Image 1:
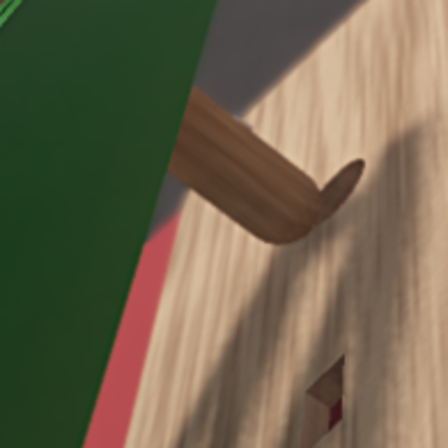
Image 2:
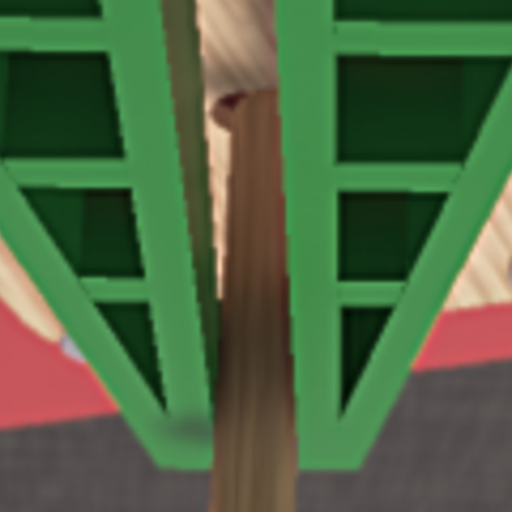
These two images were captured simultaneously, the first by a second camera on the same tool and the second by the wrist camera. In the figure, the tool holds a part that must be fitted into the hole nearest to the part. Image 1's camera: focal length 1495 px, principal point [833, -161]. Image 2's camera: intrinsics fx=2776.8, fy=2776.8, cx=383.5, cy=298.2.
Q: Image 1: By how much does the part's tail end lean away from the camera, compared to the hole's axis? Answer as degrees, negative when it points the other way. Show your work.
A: Leading end at [310, 227]
10 mm back along its center line: [201, 144]
If it were straight, that would be at [200, 146]
The difference has a component of 0.0 px towards the camera
At about 3.52 px/mm, that's 0.0 / 3.52 = 0.0 mm
Its tail end leans asin(0.0 / 10) = 0° that way
Final answer: 0
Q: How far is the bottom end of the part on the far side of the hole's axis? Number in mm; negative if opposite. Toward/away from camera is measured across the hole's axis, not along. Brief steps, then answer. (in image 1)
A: Image 1: leading end at [310, 227], hole at [335, 192]
Image 2: leading end at [270, 94], hole at [252, 114]
Let g be the gap along the axis, d the offset away from image 1's camera, and s the offset downward in image 1
s ≈ 2.9 mm
In image 1 it looks -0.2 mm out along the axis: 0.95 g + 0.32 d = -0.2
In image 2 it looks 1.2 mm across the axis (right is positive): 0.71 d + 0.71 s = 1.2
Solving: g = 0.2 mm, d = -1.2 mm
Final answer: -1.2
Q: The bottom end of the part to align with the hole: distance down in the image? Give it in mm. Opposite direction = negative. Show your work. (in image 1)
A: Leading end at [310, 227], hole at [335, 192]
Gap along the axis ≈ 0.2 mm
Pushed straight in, it lands at [312, 228]
Its miss has a component of 43.1 px down in the image
Scale that way ≈ 14.79 px/mm
Offset = 43.1 / 14.79 = 2.9 mm
Final answer: -2.9
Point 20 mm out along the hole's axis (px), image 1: [113, 23]
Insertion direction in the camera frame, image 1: [0.63, 0.67, 0.40]
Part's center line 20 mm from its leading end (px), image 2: [259, 351]
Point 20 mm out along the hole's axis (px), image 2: [242, 367]
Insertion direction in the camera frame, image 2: [0.01, -0.88, 0.47]
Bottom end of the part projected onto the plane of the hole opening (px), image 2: [270, 92]
